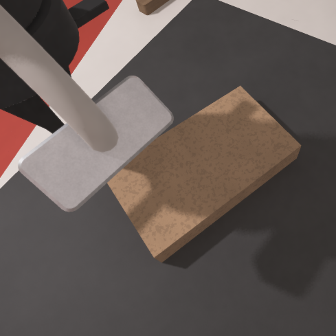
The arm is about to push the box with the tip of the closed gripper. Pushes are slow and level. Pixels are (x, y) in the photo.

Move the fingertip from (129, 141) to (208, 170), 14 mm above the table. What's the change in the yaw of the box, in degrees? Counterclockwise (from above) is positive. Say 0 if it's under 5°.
13
